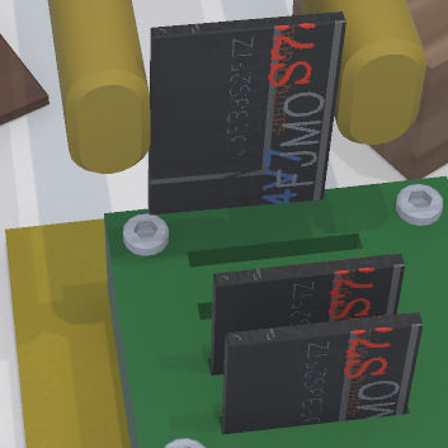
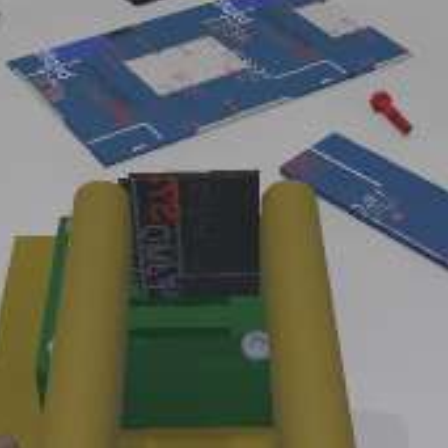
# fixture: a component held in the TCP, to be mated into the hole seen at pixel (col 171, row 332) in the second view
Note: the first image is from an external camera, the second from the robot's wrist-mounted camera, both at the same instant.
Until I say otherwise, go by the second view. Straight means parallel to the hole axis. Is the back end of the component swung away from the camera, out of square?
No
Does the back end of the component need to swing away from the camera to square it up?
Yes
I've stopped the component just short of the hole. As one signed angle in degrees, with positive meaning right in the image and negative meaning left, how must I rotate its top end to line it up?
2°
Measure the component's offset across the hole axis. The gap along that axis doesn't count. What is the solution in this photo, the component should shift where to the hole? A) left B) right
A
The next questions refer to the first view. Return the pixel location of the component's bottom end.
[235, 202]
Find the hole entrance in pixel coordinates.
[274, 250]
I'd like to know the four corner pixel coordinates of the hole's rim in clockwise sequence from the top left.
[187, 251], [358, 233], [362, 248], [190, 267]
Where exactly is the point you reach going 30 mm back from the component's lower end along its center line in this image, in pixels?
[247, 36]
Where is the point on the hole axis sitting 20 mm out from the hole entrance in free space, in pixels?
[281, 156]
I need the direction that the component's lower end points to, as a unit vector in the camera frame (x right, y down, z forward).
[0.03, 0.70, 0.71]
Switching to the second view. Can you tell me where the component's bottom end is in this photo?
[200, 294]
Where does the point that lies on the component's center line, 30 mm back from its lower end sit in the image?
[194, 182]
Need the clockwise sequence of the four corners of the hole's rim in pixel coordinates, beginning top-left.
[113, 328], [230, 327], [230, 336], [112, 338]
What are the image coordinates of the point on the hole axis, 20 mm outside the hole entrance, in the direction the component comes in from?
[169, 262]
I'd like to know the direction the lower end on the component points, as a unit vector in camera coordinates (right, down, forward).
[-0.01, 0.73, 0.68]
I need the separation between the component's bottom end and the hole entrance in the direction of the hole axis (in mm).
11.3 mm
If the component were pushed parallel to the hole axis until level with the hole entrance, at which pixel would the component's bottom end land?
[200, 332]
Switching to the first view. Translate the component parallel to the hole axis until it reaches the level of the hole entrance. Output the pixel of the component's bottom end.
[233, 254]
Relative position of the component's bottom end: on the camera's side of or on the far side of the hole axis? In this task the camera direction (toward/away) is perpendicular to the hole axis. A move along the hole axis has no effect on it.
camera's side
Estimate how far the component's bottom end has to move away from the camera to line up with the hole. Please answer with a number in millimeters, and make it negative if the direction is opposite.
1.2
